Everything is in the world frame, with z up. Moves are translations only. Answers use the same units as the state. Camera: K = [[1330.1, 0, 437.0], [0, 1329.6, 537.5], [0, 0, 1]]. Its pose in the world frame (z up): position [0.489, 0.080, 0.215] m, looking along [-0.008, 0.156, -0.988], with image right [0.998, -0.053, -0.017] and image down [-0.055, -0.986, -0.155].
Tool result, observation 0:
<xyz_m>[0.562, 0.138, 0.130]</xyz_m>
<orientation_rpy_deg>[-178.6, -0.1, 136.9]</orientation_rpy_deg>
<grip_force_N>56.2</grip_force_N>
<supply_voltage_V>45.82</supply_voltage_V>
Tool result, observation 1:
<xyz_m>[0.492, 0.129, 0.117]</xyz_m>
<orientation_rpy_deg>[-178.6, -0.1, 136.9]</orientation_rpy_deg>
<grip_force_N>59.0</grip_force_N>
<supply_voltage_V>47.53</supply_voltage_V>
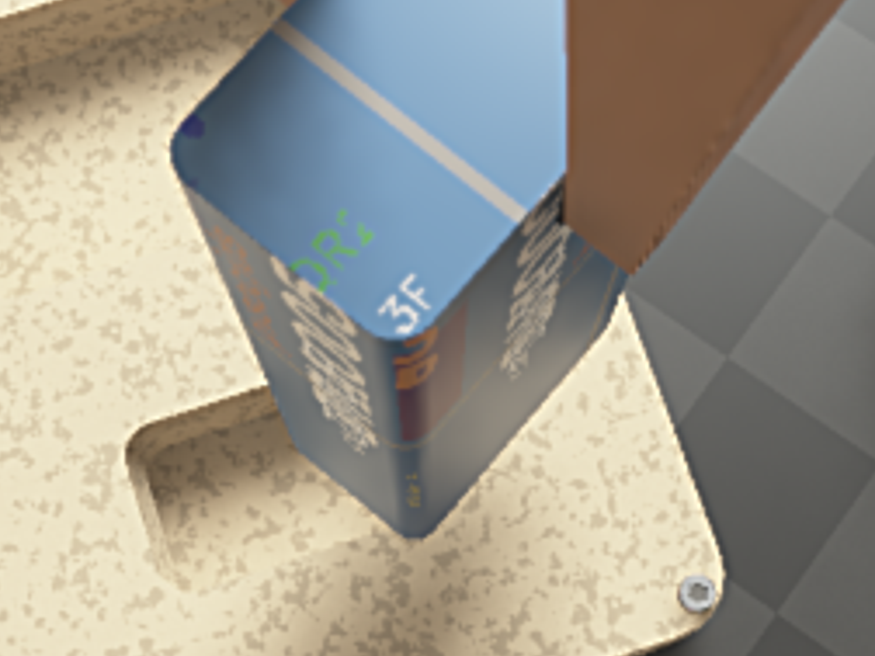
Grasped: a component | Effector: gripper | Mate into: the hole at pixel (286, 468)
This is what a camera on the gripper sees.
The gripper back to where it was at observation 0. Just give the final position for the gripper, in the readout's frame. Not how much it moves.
[0.562, 0.138, 0.130]
